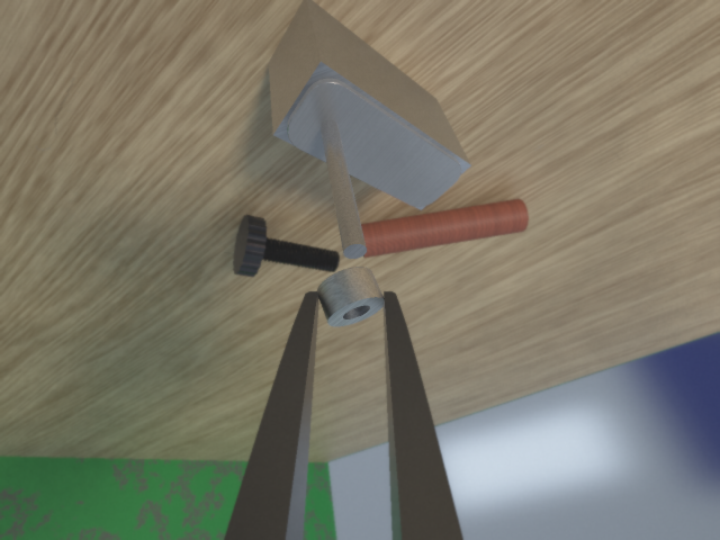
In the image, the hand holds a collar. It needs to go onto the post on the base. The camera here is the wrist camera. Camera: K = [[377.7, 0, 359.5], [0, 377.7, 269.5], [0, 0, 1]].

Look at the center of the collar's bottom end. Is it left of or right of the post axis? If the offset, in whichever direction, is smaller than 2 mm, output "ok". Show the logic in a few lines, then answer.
Leading end at (344, 282), post at (355, 251)
Gap along the axis ≈ 9.2 mm
Pushed straight on, it lands at (339, 254)
Its miss has a component of 15.7 px left
Scale that way ≈ 3.62 px/mm
Offset = 15.7 / 3.62 = 4.3 mm
=> left
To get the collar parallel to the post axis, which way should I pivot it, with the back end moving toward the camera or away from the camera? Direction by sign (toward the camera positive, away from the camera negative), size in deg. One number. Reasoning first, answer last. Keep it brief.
If it were straight, the collar would be seen about 57° from end-on
It's seen about 66° from end-on
Its back end leans 66 - 57 = 9° away from the camera, so its leading end points toward the camera
=> 9
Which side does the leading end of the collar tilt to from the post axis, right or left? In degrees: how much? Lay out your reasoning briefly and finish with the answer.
Leading end at (344, 282)
10 mm back along its center line: (358, 316)
If it were straight, that would be at (350, 315)
The difference has a component of 7.2 px right
At about 4.02 px/mm, that's 7.2 / 4.02 = 1.8 mm
Its back end leans asin(1.8 / 10) = 10° that way, so its leading end points left
=> left, 10°
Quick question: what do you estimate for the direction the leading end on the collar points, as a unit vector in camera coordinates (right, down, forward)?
[-0.35, -0.84, 0.42]
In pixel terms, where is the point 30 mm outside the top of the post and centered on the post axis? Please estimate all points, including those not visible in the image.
(376, 352)
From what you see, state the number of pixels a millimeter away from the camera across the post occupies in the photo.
2.2
